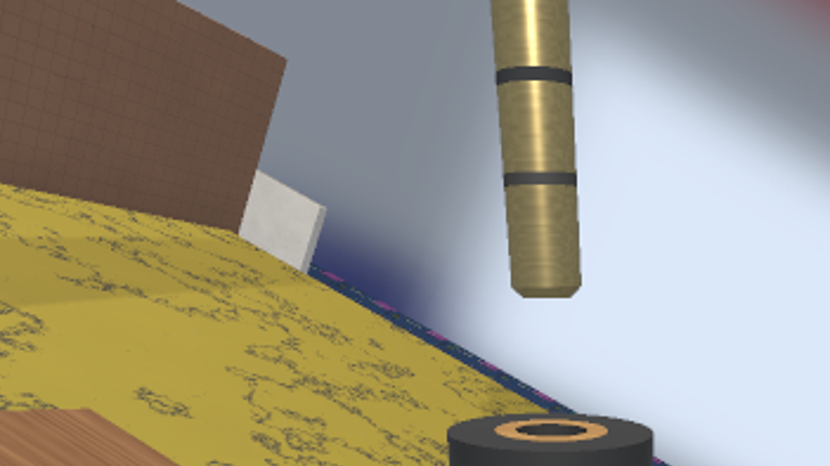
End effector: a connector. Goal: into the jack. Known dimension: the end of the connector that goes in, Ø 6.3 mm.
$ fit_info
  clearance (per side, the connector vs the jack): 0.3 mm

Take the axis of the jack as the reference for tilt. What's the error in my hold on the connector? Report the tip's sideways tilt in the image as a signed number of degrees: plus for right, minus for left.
2°

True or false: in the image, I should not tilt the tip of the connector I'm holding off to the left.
False

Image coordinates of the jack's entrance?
(551, 430)

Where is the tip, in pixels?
(547, 297)

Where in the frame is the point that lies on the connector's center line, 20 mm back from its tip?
(531, 39)

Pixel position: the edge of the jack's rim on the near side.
(551, 437)

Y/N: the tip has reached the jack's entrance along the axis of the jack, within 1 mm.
No

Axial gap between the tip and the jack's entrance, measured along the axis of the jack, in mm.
12 mm

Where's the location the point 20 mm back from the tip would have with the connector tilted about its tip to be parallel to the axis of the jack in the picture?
(542, 38)

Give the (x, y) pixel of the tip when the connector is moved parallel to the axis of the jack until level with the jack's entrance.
(549, 429)

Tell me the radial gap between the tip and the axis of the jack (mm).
0 mm
